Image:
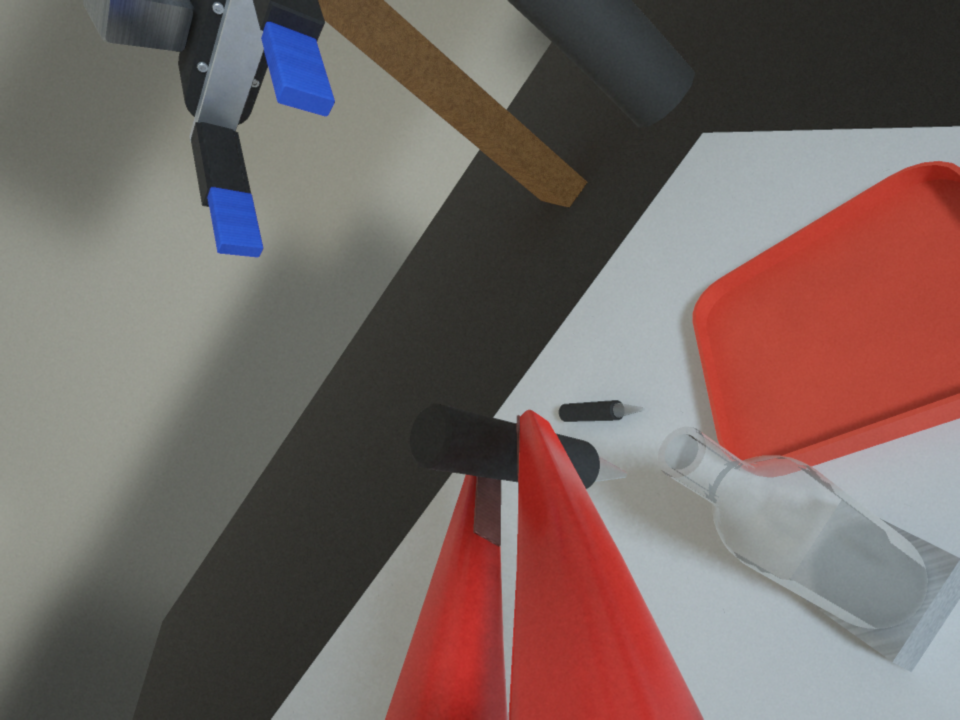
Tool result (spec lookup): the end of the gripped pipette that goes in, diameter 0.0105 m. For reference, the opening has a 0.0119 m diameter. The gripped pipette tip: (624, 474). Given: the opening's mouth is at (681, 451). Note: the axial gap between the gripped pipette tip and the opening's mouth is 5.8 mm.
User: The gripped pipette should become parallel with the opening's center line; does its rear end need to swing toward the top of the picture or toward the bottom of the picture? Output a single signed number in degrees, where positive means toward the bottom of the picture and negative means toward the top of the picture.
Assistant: -10
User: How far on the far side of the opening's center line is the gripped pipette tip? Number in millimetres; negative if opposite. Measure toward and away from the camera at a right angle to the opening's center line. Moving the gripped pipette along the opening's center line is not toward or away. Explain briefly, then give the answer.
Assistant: Tip at (624, 474), opening at (681, 451)
Gap along the axis ≈ 5.8 mm
Pushed straight in, it lands at (636, 481)
Its miss has a component of 22.1 px further from the camera
Scale that way ≈ 2.46 px/mm
Offset = 22.1 / 2.46 = 9.0 mm
Final answer: +9.0
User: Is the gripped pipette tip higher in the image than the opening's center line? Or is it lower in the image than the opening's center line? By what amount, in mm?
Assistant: lower, 15.5 mm
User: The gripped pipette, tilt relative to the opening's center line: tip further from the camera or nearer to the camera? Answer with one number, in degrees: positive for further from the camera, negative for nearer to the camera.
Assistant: +16
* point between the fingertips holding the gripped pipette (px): (508, 439)
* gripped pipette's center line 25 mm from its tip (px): (576, 464)
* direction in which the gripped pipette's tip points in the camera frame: [0.73, 0.25, 0.64]
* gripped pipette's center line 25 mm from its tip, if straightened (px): (569, 442)
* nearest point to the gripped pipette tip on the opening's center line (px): (669, 443)
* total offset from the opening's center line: 17.9 mm
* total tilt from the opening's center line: 19 degrees
